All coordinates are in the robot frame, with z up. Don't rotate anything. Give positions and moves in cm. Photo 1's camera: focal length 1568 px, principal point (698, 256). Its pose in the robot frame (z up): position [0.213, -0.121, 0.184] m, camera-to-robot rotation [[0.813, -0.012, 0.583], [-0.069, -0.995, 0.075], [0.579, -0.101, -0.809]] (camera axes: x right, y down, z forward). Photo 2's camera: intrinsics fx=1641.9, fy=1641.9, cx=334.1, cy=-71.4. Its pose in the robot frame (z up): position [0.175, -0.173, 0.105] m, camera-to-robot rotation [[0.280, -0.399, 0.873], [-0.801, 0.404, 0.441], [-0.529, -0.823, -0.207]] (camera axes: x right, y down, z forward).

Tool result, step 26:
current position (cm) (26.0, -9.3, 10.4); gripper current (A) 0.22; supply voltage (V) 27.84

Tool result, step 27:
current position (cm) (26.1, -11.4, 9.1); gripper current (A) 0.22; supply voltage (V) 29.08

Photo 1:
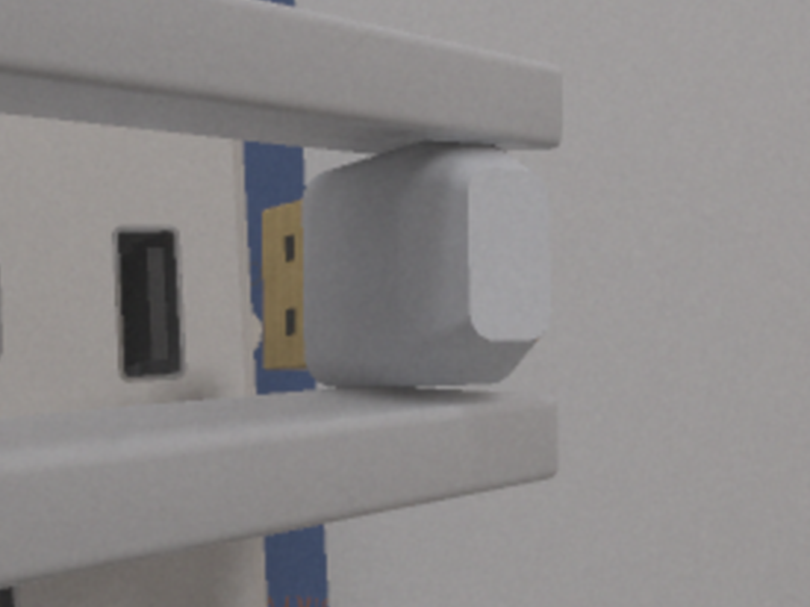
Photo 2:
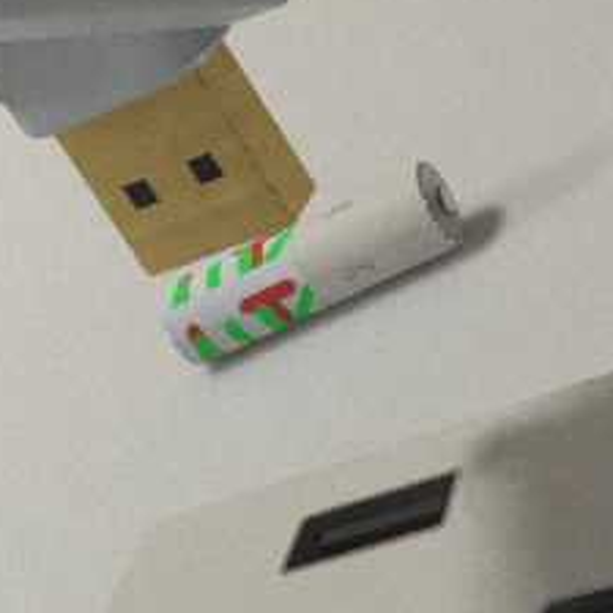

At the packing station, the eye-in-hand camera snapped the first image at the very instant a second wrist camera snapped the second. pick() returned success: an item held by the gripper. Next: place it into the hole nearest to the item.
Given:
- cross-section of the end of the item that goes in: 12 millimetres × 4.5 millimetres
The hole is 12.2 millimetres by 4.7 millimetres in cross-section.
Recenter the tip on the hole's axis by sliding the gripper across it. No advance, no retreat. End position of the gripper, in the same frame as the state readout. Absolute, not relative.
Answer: (25.6, -11.3, 9.1)
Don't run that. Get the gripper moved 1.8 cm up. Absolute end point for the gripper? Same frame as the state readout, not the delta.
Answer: (26.1, -11.4, 10.9)
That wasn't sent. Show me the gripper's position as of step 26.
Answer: (26.0, -9.3, 10.4)
